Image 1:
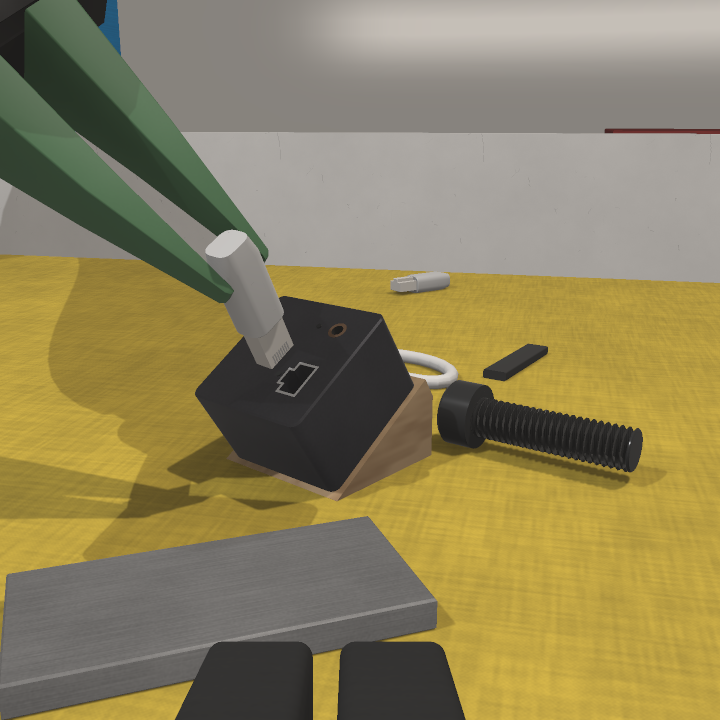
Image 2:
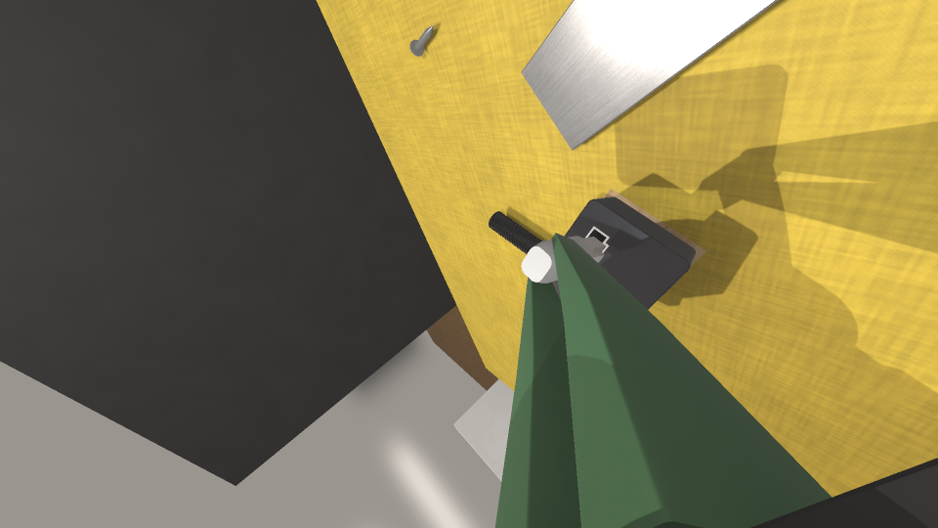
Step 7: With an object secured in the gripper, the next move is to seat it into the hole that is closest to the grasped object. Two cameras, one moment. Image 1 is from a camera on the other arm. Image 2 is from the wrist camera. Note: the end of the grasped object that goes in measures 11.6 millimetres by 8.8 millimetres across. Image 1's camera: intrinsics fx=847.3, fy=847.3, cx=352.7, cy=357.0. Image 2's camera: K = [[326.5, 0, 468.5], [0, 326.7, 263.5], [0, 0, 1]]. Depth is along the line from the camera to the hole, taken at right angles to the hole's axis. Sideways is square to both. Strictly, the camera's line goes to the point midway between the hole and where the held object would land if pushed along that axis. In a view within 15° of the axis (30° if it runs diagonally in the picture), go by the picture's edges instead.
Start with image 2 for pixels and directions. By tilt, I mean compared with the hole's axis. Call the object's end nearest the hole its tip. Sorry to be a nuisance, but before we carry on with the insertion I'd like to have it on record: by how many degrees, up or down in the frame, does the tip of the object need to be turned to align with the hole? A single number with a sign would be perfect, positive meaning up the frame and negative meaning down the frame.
+6°
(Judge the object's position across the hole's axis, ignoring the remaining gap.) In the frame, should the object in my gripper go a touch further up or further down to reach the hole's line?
up
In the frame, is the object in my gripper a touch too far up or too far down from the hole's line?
down
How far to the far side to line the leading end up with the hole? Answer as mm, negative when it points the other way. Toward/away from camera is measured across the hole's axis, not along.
2
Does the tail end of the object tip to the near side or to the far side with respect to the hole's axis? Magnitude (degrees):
5° to the far side
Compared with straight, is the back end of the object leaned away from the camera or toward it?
Away from the camera
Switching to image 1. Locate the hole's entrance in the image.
[297, 379]
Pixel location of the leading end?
[275, 354]
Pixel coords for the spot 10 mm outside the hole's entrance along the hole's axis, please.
[284, 358]
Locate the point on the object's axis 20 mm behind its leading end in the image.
[255, 309]
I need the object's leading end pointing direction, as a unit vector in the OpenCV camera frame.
[0.24, 0.69, 0.68]
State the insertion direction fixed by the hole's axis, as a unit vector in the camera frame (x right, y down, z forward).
[0.36, 0.70, 0.62]
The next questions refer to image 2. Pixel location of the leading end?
[592, 251]
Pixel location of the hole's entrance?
[592, 243]
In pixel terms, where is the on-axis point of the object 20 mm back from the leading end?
[571, 256]
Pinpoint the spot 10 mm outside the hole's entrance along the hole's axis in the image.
[585, 246]
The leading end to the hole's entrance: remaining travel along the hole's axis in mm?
11 mm
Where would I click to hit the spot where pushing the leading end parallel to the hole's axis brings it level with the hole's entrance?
[599, 247]
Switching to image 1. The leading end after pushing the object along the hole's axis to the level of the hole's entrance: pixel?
[288, 377]
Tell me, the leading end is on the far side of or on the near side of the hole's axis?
far side
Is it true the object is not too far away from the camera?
No
